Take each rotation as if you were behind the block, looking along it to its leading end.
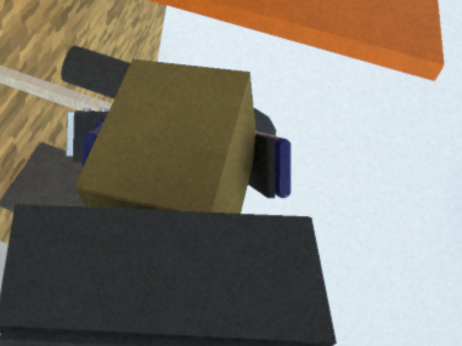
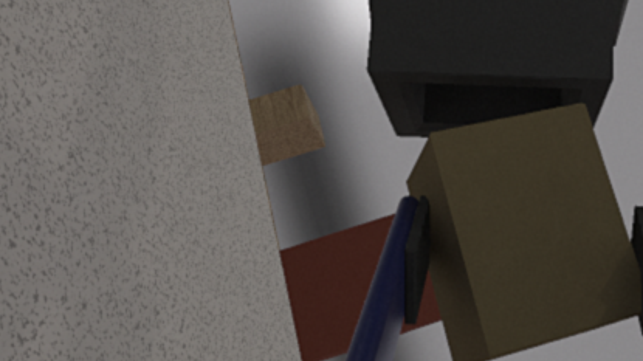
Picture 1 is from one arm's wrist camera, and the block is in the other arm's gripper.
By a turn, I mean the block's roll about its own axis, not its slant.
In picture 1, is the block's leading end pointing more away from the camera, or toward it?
Toward

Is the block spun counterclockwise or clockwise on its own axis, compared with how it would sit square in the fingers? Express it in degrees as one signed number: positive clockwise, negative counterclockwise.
+14.6

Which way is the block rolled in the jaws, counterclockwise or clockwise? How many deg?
Clockwise, 14.6 deg
